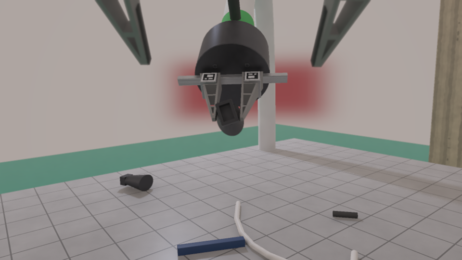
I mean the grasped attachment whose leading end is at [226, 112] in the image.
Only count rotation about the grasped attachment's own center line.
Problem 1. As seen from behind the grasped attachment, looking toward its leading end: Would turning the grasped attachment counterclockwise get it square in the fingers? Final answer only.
Yes

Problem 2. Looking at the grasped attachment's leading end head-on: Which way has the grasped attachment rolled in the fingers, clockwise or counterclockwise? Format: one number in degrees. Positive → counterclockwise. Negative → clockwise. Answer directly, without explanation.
+18
